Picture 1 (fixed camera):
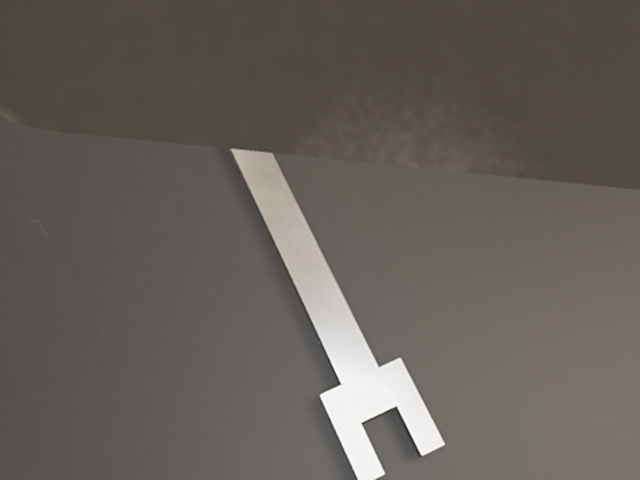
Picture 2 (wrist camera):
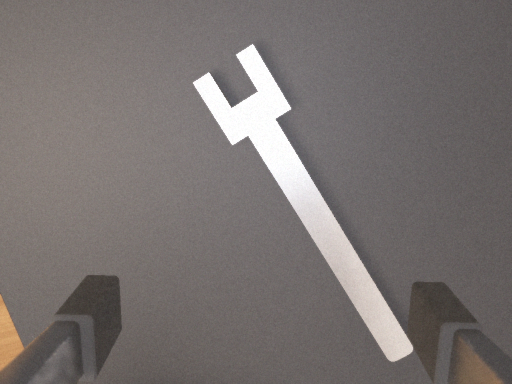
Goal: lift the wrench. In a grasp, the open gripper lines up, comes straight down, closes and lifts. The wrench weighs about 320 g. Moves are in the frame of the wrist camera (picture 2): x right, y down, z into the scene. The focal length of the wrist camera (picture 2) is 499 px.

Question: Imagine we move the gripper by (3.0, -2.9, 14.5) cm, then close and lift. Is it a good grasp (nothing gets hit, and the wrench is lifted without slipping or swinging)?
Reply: Yes.

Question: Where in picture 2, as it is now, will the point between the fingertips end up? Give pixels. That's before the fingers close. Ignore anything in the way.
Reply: (312, 198)

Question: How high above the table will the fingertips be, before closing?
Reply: 0.5 cm

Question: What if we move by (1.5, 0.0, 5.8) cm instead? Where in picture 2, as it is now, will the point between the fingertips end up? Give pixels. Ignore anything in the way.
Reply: (299, 273)

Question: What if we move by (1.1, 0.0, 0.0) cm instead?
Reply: (301, 306)

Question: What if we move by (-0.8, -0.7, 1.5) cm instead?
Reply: (239, 273)

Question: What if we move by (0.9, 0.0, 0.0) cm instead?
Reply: (294, 306)

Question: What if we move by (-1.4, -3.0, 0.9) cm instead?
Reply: (217, 202)

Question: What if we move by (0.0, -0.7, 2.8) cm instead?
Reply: (263, 268)

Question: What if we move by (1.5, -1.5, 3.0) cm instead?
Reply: (307, 244)
